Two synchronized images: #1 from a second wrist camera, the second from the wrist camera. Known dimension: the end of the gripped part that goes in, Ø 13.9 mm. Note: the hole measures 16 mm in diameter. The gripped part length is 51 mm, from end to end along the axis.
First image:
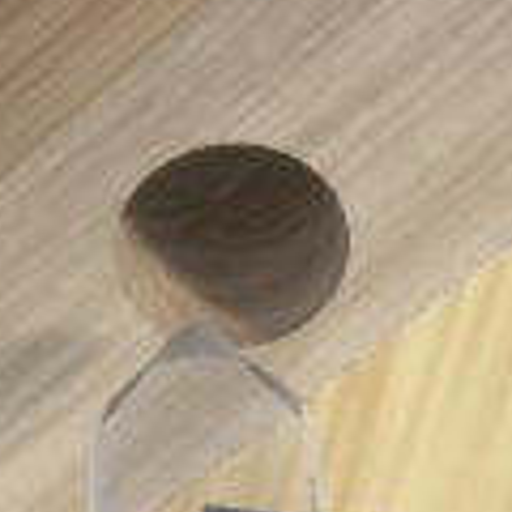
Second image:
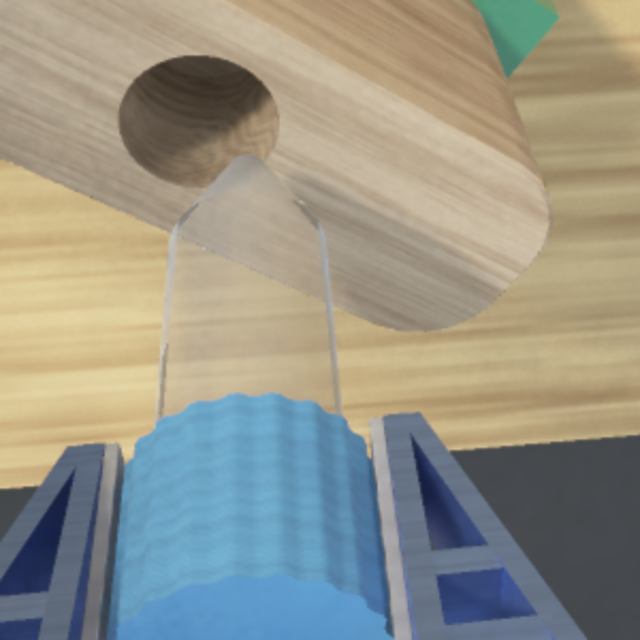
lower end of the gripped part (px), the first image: (194, 346)
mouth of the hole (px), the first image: (231, 249)
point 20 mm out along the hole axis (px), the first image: (249, 412)
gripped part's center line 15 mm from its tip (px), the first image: (204, 476)
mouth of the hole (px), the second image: (199, 124)
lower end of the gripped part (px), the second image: (247, 168)
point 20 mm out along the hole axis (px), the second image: (192, 253)
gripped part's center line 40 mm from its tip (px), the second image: (250, 511)
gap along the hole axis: 6 mm
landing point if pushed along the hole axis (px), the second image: (247, 136)
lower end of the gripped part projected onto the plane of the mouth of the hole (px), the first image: (191, 303)

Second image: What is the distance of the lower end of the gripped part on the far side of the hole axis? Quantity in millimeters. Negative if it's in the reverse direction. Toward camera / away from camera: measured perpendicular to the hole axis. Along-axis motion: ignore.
1

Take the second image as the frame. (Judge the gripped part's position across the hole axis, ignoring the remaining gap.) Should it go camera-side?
Yes.

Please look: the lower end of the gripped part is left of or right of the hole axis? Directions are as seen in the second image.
right

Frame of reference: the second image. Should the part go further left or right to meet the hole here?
left

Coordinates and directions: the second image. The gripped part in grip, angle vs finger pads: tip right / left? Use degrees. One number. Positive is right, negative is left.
0
